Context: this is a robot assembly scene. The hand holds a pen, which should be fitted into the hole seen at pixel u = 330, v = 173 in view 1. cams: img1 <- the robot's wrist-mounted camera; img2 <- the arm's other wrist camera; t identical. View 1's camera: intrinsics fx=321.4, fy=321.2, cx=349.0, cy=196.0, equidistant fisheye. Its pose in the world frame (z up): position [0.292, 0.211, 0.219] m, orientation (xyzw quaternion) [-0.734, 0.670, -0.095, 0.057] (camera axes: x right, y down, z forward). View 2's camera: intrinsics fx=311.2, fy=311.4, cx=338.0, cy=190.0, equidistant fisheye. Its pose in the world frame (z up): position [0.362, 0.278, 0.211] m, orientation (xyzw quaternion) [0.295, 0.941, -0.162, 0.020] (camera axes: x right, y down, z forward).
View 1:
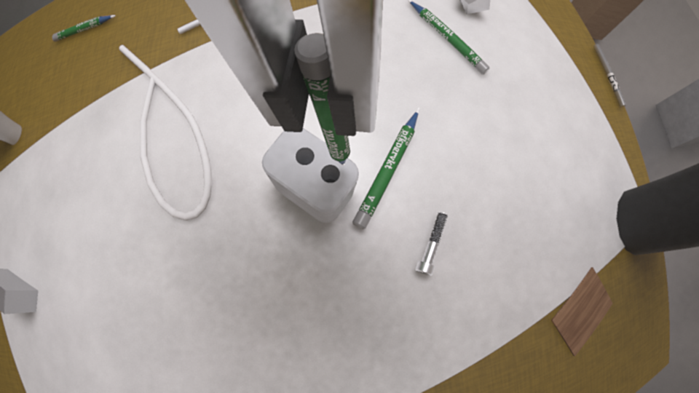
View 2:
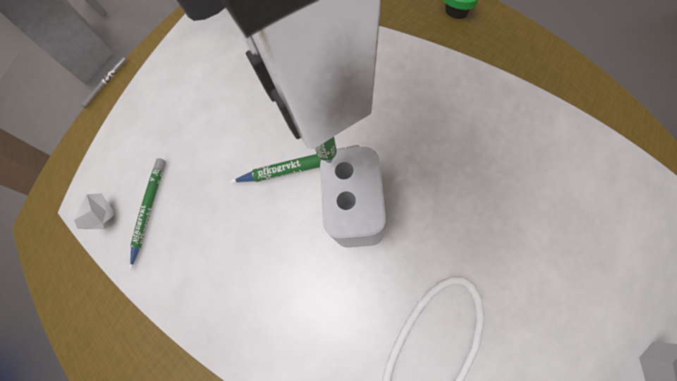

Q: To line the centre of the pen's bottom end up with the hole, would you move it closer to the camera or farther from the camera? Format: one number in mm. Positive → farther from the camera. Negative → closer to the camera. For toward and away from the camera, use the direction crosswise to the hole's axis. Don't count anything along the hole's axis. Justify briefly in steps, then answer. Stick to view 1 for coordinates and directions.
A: View 1: lower end at [343, 164], hole at [330, 173]
View 2: lower end at [330, 163], hole at [344, 170]
Let g be the gap along the axis, d the offset away from view 1's camera, and s the offset to the right in view 1
s ≈ 6.7 mm
In view 1 it looks 5.1 mm out along the axis: 0.28 g + 0.96 d - 0.06 s = 5.1
In view 2 it looks 6.4 mm out along the axis: 0.37 g - 0.28 d + 0.88 s = 6.4
Solving: g = 4.7 mm, d = 4.4 mm
=> -4.4
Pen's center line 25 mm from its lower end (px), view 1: [339, 148]
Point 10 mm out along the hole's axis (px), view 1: [330, 168]
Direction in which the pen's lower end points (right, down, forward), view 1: [0.06, 0.21, 0.98]
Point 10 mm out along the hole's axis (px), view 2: [341, 164]
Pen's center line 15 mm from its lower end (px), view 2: [327, 155]
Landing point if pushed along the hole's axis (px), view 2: [331, 166]
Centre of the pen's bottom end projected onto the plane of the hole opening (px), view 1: [342, 167]
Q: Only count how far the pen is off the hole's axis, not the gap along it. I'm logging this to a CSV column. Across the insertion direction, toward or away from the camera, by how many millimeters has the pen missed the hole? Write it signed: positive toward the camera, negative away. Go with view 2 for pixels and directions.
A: -5.3
